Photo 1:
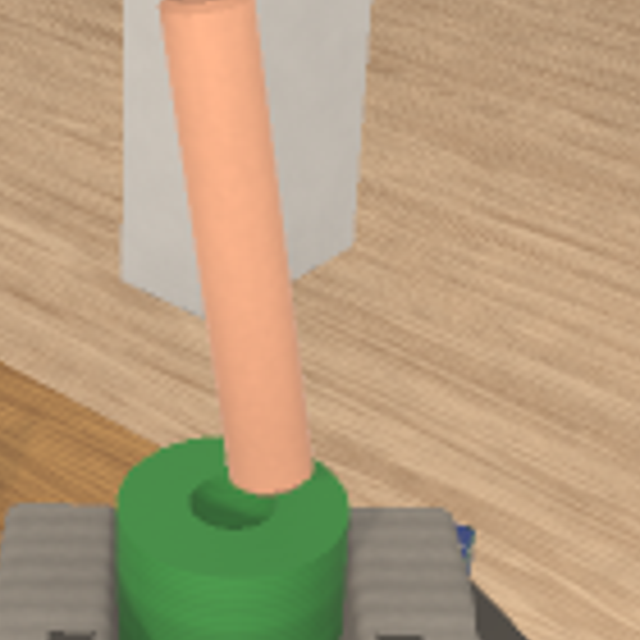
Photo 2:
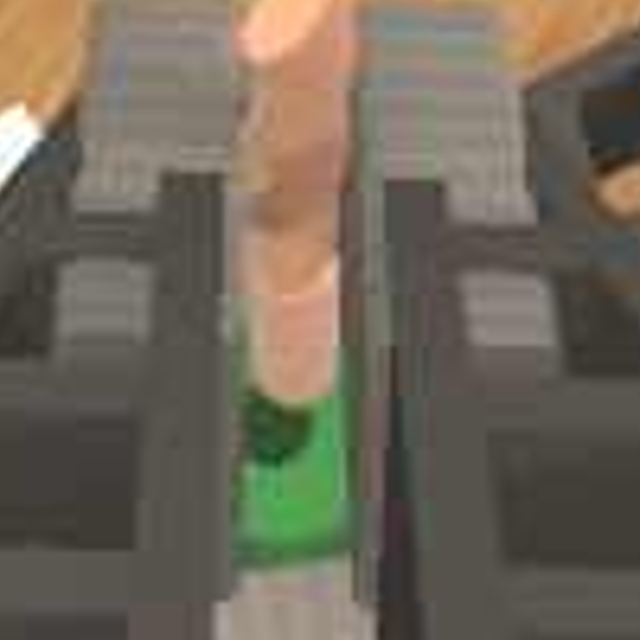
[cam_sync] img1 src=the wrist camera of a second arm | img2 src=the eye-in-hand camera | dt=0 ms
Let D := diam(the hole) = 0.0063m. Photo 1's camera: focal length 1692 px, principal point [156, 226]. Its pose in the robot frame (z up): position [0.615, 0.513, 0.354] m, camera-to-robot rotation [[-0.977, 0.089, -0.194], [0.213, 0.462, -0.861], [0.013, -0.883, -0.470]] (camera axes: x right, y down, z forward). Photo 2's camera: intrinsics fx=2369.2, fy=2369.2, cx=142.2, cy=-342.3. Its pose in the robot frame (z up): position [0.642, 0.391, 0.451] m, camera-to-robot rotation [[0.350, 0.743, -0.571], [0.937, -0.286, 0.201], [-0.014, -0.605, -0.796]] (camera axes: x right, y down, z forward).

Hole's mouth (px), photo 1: [232, 502]
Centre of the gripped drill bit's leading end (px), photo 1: [272, 476]
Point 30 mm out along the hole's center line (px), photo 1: [242, 120]
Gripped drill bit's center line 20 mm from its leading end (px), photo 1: [236, 216]
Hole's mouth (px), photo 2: [269, 423]
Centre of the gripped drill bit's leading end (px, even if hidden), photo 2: [295, 366]
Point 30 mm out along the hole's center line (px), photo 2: [281, 265]
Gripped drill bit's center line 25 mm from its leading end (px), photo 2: [293, 287]
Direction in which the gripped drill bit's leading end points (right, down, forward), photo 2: [0.06, 0.46, 0.88]
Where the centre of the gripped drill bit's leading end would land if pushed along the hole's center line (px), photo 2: [293, 384]
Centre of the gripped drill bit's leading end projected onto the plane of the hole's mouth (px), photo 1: [270, 521]
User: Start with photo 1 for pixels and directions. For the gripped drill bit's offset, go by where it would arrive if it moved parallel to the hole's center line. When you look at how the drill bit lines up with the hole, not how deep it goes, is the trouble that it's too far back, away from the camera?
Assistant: No
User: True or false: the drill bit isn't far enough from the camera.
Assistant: True
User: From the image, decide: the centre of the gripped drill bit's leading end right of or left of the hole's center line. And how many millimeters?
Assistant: 2.7 mm right
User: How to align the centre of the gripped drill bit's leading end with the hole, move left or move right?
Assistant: Left
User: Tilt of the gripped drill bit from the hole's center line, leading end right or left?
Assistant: Right
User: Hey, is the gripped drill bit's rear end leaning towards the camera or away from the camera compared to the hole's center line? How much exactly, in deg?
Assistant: 3.1 degrees away
